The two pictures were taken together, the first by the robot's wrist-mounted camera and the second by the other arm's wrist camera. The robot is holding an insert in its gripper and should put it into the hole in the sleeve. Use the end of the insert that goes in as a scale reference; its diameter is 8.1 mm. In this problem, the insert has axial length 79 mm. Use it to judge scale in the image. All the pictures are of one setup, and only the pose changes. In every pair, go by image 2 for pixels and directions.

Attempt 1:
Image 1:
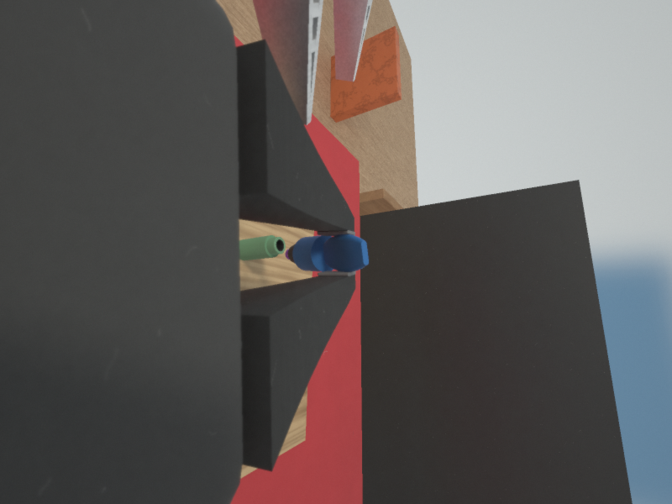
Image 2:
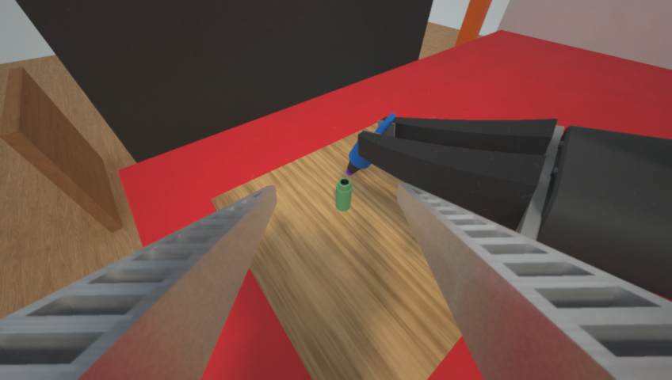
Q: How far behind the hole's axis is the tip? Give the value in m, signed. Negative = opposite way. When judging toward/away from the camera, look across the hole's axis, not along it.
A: 0.006
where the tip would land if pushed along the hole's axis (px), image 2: (349, 178)

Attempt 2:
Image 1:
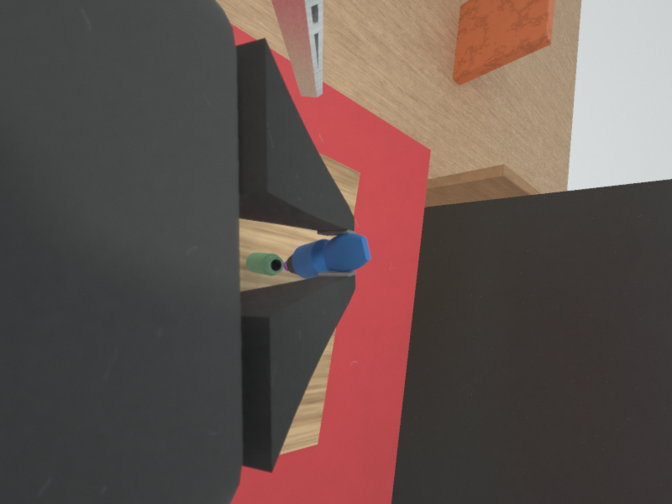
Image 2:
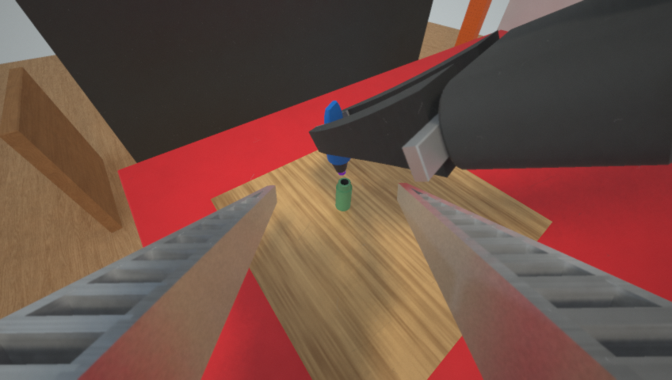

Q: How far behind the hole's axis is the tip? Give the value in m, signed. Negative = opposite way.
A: 0.003
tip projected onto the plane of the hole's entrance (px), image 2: (341, 179)
